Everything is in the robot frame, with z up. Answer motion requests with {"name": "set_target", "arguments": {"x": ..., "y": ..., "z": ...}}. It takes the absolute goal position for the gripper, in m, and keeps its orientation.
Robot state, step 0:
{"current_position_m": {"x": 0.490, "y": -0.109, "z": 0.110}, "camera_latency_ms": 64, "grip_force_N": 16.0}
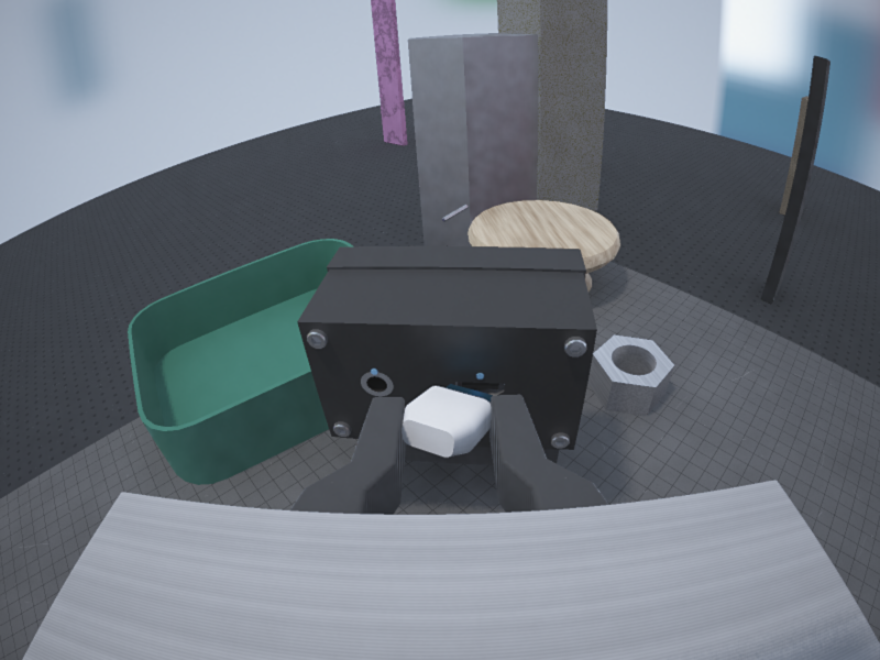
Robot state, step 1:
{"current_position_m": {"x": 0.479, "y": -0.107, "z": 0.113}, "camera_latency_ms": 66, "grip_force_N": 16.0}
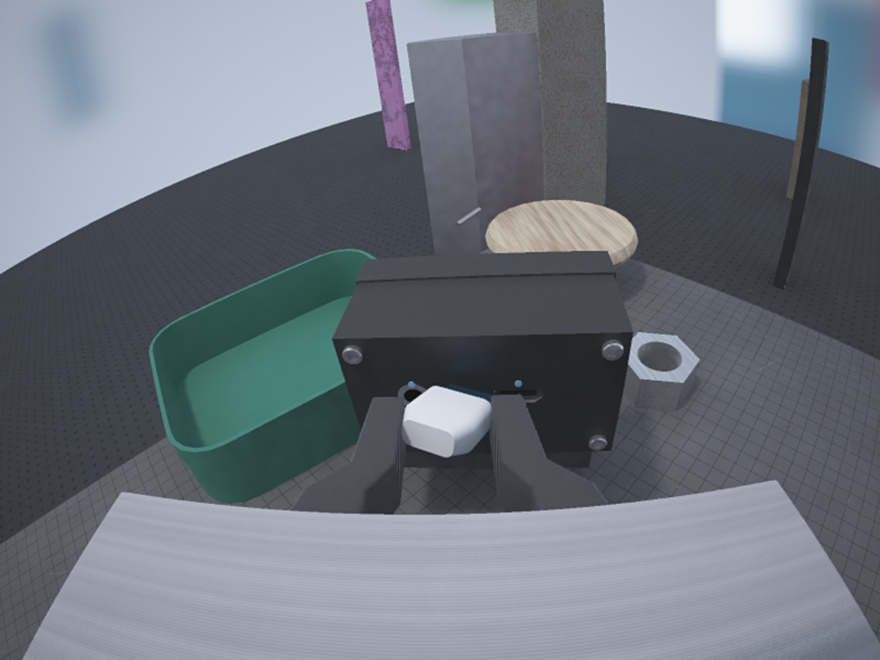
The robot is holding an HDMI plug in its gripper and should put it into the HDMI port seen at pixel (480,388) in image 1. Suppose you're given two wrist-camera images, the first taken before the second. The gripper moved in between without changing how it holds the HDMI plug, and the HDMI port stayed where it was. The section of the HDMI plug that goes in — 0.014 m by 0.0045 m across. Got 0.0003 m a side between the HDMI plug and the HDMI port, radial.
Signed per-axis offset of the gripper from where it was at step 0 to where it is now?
{"x": -0.011, "y": 0.002, "z": 0.003}
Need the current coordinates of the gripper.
{"x": 0.479, "y": -0.107, "z": 0.113}
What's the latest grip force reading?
16.0 N
